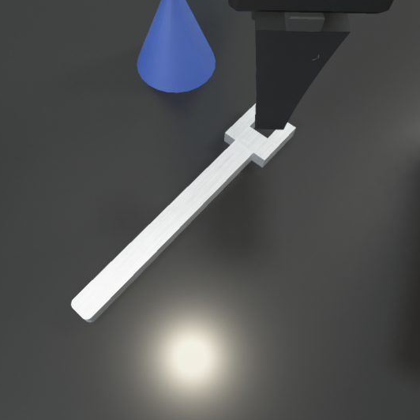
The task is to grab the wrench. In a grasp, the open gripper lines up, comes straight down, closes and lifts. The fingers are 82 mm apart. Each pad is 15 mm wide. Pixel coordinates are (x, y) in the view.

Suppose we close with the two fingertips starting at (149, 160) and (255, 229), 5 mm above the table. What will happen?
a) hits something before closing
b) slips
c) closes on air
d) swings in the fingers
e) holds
e
